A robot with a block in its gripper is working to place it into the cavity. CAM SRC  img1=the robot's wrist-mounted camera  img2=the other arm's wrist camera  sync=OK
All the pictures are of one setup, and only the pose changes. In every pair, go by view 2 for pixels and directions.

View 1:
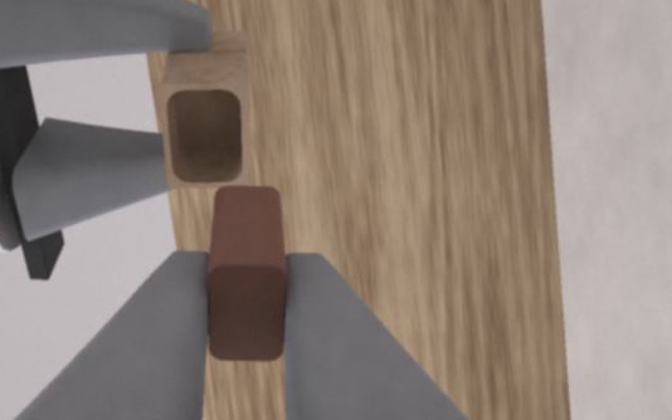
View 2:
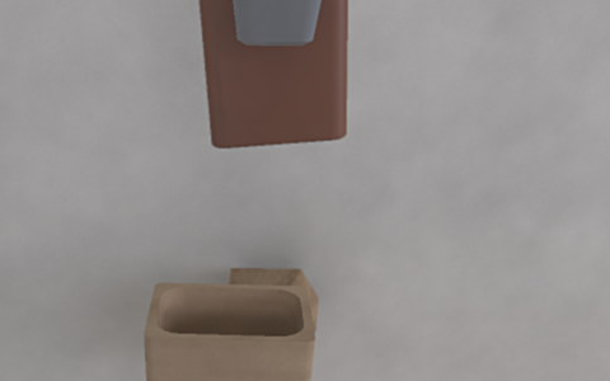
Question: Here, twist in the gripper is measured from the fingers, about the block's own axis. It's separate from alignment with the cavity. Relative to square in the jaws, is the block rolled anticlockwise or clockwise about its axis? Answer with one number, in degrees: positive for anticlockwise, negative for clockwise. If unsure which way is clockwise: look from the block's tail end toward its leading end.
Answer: 0
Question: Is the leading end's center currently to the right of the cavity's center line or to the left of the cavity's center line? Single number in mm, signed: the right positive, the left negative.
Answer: 6.1
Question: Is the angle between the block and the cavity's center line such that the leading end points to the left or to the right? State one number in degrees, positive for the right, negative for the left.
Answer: 6
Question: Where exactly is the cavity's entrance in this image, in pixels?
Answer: (230, 310)

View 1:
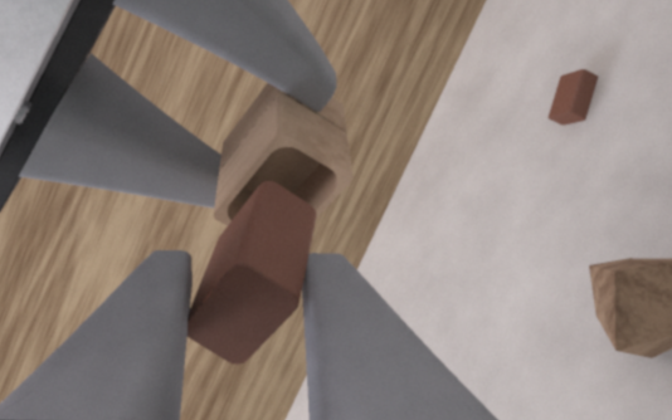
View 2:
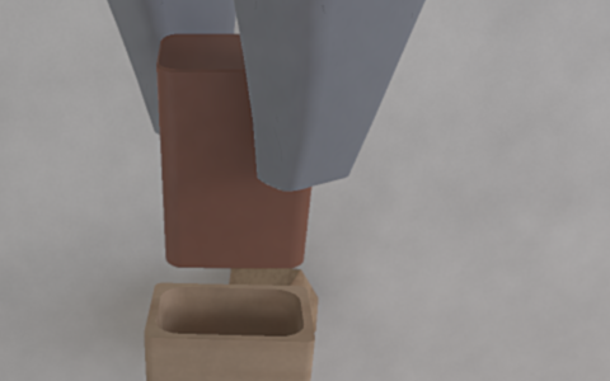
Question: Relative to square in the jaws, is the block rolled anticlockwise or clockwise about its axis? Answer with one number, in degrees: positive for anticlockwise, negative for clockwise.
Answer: -32
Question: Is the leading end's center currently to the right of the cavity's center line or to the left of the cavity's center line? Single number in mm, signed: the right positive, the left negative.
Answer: 0.3
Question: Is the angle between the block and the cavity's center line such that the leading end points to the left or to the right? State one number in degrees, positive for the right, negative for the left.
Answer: 0
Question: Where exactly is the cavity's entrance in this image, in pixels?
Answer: (230, 310)

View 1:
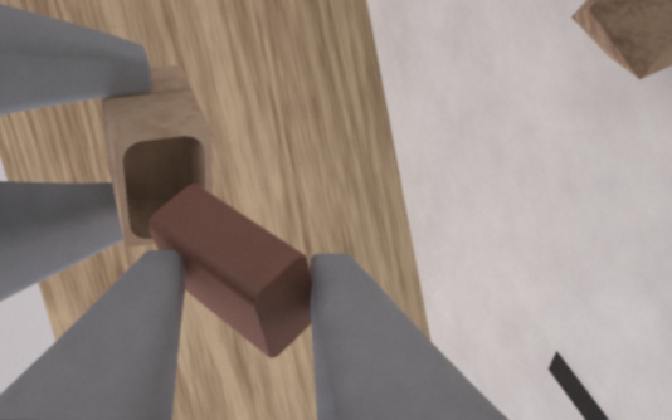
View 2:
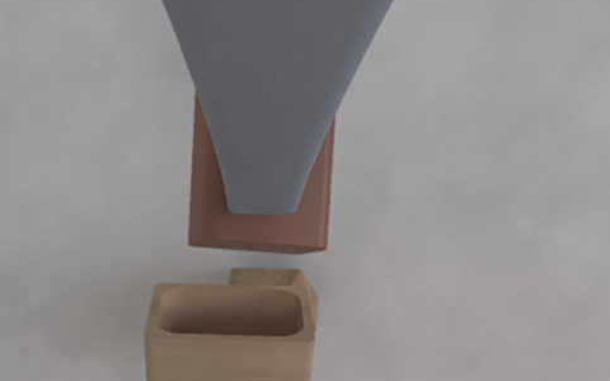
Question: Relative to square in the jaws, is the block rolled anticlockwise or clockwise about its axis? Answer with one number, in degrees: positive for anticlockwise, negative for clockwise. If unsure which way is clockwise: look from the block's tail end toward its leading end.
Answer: 16
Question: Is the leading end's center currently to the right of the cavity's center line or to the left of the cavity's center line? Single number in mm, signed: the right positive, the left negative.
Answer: 3.6
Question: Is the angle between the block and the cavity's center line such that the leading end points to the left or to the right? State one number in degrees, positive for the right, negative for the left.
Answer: -1
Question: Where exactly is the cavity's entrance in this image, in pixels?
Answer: (230, 310)

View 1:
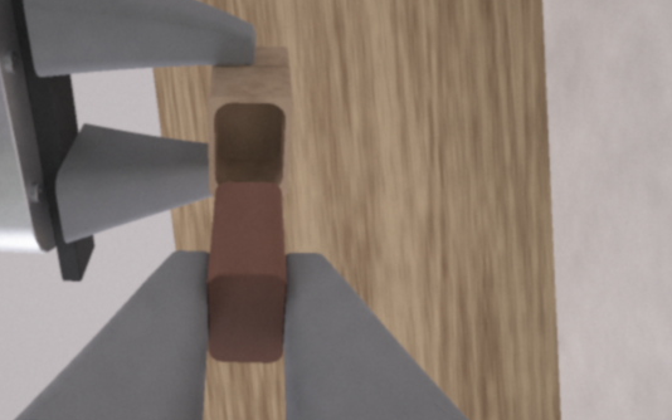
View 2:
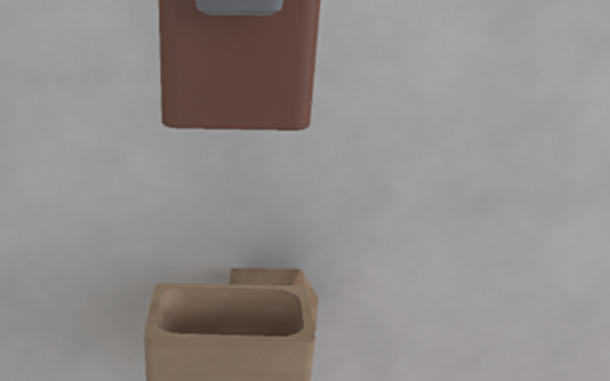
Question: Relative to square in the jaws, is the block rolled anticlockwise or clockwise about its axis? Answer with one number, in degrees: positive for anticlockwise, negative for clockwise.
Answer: 0
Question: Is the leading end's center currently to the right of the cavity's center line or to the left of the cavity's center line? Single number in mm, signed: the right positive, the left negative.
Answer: 0.0
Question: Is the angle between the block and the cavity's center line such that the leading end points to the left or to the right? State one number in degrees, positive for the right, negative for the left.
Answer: 0
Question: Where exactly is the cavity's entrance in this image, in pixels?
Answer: (230, 310)

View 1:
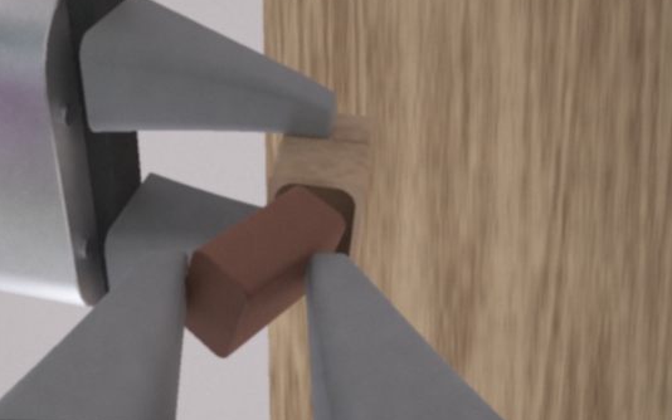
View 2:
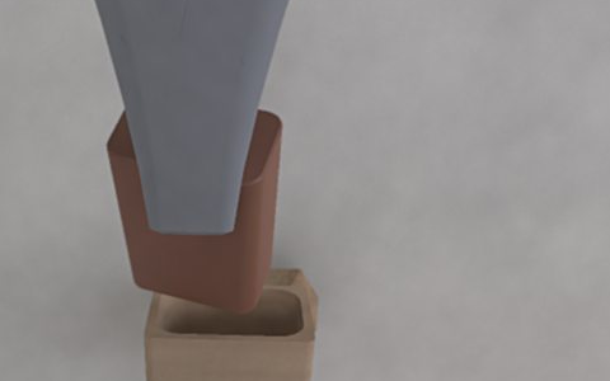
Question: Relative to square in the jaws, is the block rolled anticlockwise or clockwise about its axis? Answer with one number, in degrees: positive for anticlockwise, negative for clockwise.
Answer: -17
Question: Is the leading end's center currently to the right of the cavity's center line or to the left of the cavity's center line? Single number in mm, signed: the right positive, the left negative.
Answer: -4.3
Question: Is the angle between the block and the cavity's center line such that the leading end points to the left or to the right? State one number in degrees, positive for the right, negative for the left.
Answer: 2
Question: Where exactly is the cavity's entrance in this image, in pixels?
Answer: (230, 310)

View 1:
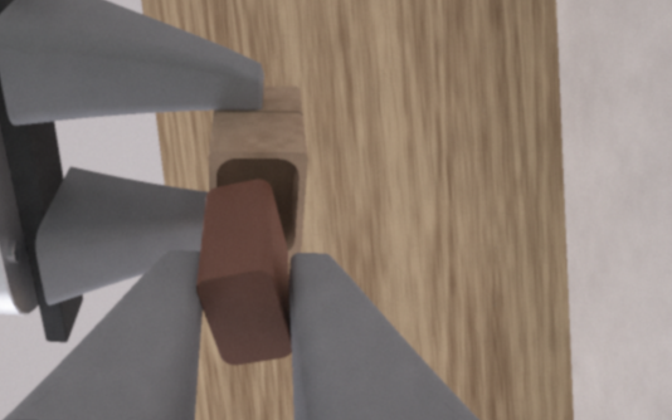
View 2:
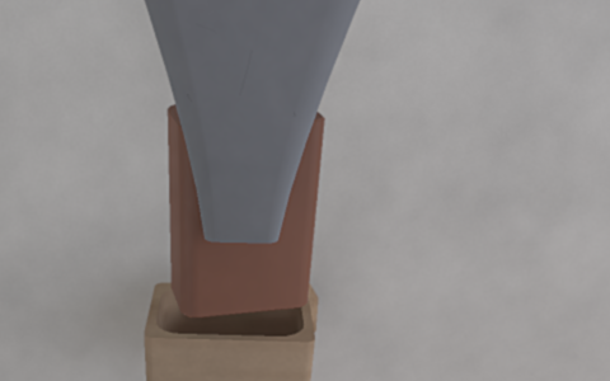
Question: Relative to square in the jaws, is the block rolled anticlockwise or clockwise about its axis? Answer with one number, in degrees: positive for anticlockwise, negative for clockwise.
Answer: 14
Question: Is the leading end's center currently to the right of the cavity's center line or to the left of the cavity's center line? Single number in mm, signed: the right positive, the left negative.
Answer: 1.2
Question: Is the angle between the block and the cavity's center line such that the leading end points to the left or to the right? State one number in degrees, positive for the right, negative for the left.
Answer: 0
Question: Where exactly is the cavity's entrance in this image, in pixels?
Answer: (230, 310)
